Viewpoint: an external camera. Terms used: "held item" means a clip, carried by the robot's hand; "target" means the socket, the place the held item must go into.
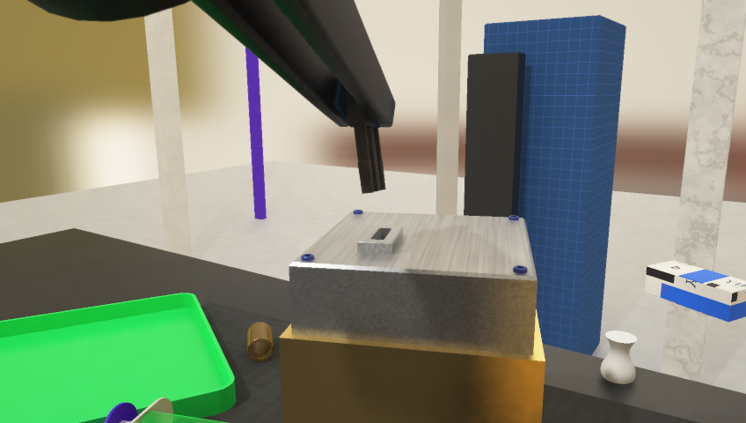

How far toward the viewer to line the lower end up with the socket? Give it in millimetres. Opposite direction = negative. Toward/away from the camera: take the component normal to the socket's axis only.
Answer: -14
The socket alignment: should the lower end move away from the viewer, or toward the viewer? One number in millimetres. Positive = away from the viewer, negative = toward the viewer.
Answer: +14
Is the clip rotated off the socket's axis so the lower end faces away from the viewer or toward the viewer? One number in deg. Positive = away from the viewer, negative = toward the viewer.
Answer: -8
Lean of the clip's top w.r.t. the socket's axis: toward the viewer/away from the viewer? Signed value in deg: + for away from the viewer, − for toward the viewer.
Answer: +8
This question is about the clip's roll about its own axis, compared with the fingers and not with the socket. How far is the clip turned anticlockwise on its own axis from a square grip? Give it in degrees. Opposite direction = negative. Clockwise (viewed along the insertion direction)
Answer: 0
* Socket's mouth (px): (381, 233)
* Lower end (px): (374, 191)
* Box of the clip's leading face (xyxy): [361, 189, 386, 193]
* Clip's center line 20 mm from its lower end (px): (367, 138)
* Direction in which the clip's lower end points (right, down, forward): [0.12, 0.99, 0.07]
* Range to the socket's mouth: 22.8 cm
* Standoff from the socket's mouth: 20 mm
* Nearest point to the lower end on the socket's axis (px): (381, 185)
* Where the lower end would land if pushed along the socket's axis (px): (374, 242)
